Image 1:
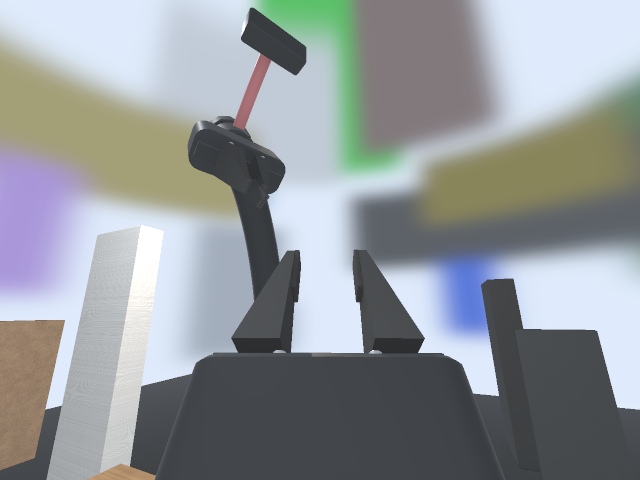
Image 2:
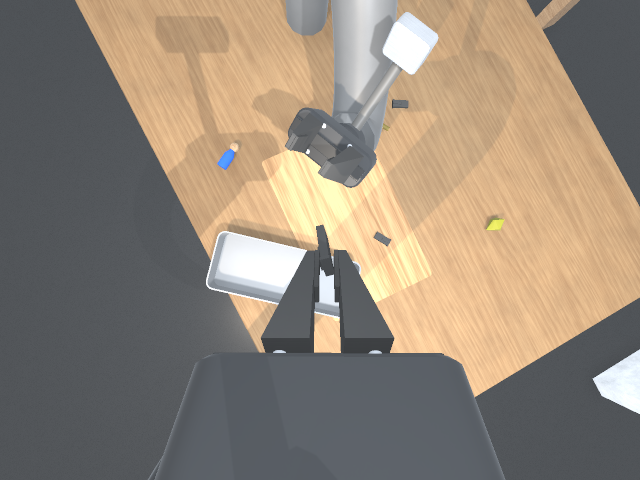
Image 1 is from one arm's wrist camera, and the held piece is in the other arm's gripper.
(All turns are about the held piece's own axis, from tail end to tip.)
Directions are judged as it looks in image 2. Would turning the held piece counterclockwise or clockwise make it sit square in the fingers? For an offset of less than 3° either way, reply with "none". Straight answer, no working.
Clockwise
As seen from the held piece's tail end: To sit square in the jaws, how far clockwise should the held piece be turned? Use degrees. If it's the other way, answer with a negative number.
13
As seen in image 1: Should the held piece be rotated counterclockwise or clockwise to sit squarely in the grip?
Counterclockwise
